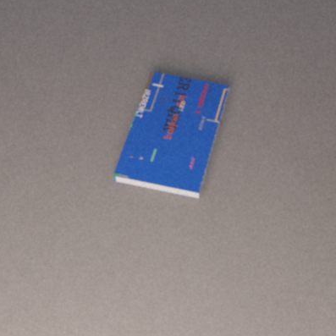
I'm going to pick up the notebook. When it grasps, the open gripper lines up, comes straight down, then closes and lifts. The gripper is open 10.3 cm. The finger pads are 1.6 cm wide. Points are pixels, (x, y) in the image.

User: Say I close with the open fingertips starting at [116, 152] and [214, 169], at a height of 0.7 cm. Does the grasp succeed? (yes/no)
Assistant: yes
